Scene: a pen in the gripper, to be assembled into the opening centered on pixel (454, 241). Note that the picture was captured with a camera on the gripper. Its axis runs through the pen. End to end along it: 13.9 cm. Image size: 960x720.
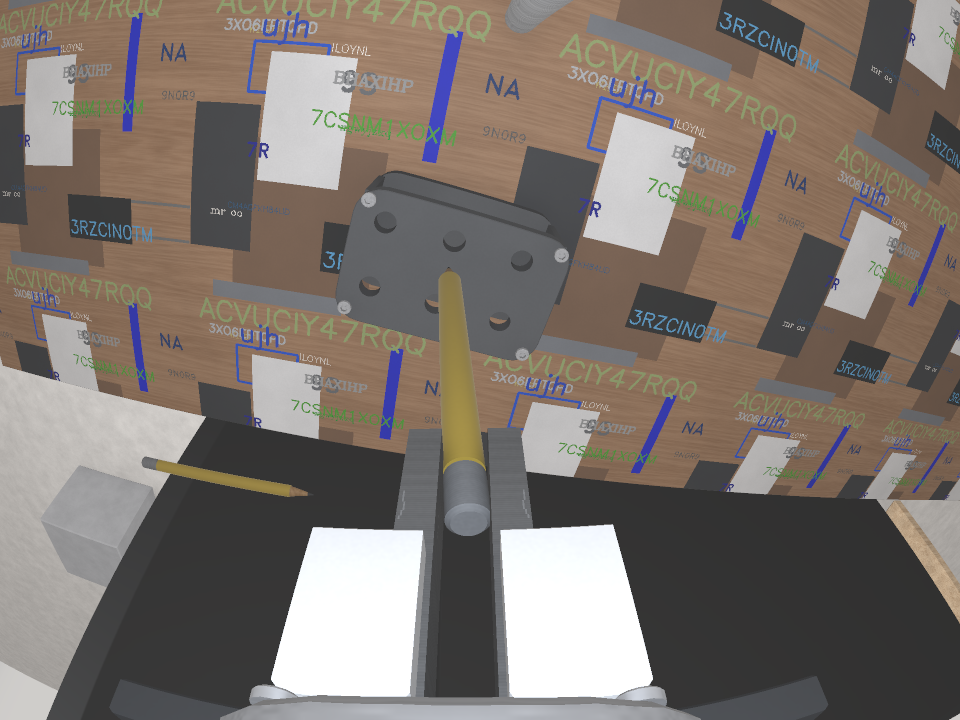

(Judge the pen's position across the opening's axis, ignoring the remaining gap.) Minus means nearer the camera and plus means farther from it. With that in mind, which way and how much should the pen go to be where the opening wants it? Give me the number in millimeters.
-10.4 mm
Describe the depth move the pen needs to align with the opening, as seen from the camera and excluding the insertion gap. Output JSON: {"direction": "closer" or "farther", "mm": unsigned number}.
{"direction": "closer", "mm": 10.4}
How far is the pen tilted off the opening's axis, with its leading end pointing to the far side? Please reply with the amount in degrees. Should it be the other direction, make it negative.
1
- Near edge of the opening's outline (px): [455, 230]
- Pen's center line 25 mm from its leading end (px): [450, 289]
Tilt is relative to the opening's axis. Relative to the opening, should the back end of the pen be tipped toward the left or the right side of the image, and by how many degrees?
Toward the left side, 3 degrees
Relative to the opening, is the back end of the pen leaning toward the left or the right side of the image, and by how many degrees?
Toward the right side, 3 degrees
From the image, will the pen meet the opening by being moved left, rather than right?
No
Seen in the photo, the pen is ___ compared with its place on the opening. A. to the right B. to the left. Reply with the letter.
B
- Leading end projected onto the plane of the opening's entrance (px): [448, 264]
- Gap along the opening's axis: 4.1 mm
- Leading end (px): [448, 267]
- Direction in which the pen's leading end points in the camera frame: [-0.08, -0.49, 0.87]
